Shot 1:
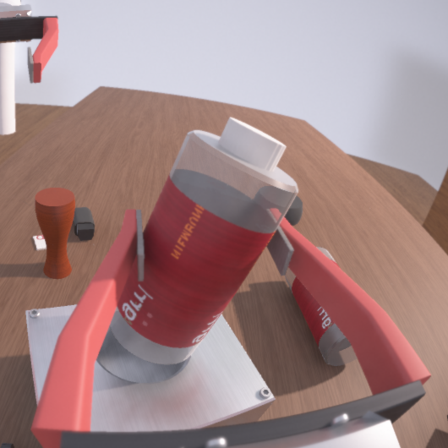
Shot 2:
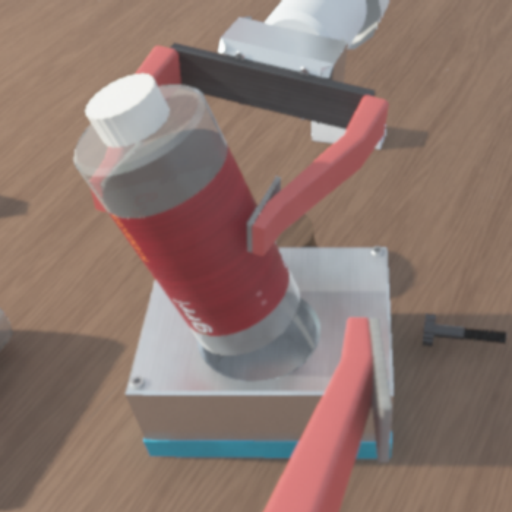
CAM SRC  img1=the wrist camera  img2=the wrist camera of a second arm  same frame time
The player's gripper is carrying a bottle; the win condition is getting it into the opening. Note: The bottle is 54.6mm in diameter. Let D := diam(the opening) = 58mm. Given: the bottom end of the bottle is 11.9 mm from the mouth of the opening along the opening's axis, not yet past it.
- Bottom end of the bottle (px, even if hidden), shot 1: [151, 328]
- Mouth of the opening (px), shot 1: [141, 339]
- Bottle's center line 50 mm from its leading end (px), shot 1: [190, 261]
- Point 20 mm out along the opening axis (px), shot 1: [145, 318]
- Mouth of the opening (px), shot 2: [258, 332]
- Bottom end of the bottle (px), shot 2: [248, 313]
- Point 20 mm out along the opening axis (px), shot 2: [254, 305]
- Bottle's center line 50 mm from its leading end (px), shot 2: [204, 238]
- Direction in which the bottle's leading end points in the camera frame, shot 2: [0.31, 0.61, 0.73]
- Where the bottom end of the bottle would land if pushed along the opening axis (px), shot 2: [251, 329]
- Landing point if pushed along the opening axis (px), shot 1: [148, 340]

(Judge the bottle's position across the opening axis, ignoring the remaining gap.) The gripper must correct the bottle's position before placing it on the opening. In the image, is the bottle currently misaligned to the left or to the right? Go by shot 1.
To the right

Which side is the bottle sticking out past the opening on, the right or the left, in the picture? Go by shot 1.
right

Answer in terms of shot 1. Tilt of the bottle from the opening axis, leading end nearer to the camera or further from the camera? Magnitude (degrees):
Nearer, 7 degrees

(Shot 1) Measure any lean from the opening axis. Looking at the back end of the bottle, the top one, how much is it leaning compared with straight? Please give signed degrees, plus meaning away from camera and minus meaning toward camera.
+7°

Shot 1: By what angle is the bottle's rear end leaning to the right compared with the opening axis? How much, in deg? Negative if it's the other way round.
14

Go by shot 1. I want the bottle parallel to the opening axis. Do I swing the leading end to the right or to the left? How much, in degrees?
Right, 14 degrees

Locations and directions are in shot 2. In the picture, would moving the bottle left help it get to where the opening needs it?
No

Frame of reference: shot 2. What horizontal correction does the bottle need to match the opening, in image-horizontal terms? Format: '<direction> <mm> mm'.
right 3 mm
